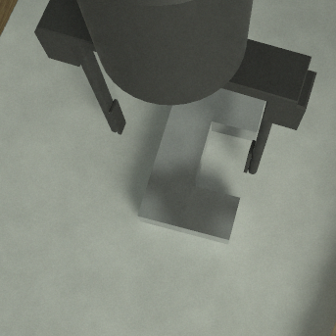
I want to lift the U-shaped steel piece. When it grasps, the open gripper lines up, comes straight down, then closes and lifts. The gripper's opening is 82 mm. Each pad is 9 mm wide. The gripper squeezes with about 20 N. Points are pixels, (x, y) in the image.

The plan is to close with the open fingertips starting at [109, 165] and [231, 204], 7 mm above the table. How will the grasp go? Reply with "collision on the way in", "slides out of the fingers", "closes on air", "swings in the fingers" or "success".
collision on the way in
